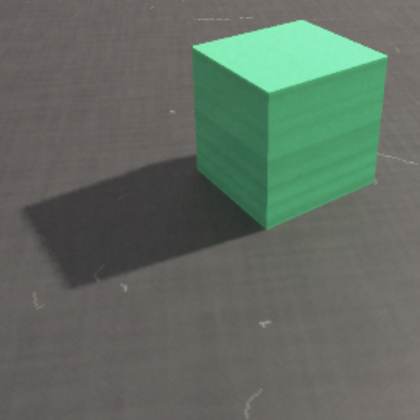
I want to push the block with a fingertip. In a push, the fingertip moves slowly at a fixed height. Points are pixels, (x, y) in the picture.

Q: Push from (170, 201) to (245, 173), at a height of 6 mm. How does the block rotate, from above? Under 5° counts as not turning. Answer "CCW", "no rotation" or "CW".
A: no rotation
